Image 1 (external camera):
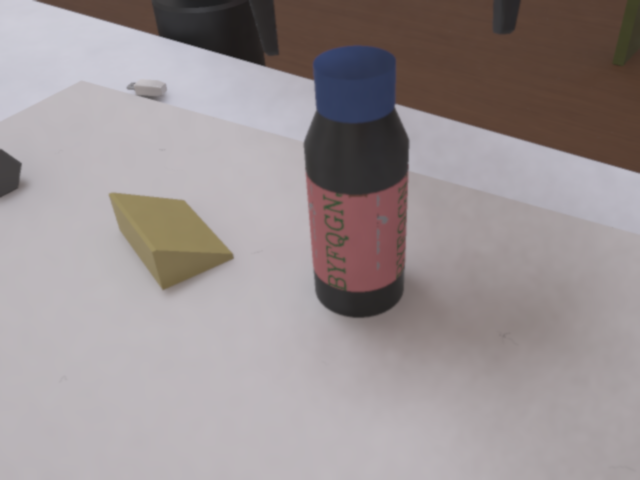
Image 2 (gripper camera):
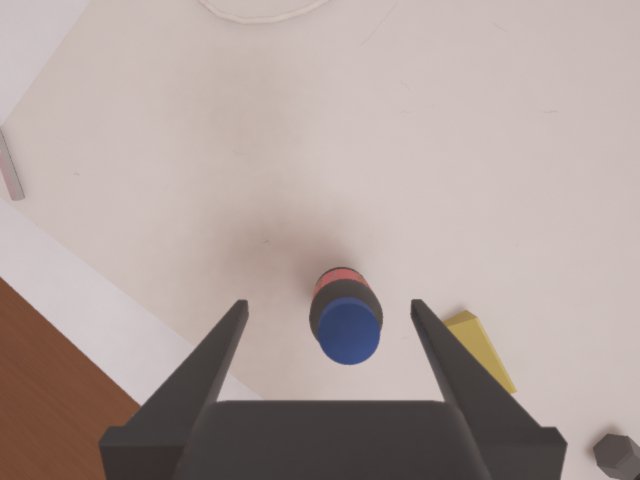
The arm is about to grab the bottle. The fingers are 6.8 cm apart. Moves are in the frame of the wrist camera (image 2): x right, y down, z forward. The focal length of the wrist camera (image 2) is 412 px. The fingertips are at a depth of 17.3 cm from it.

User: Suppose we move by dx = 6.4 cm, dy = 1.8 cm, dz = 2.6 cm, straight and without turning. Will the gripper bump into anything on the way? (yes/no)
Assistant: yes

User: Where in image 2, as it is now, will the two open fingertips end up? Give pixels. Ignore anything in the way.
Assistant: (388, 336) and (530, 336)

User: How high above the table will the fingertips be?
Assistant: 8.7 cm

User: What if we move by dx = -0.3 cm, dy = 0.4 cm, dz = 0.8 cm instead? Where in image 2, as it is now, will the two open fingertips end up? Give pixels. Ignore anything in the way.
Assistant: (245, 315) and (400, 314)

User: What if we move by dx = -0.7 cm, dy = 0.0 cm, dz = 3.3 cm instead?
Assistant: (244, 297) and (381, 296)

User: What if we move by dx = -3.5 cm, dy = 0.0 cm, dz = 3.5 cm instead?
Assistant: (191, 296) and (325, 296)

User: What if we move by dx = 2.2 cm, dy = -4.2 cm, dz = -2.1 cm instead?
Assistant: (297, 205) and (483, 203)

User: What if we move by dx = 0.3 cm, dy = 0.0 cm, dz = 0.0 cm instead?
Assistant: (254, 308) and (416, 307)

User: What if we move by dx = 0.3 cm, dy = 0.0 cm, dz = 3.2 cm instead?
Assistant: (265, 297) and (403, 297)

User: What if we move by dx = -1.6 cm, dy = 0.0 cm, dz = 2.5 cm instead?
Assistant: (223, 299) and (365, 299)

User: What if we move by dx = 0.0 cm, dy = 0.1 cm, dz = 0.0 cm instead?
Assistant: (248, 310) and (410, 309)
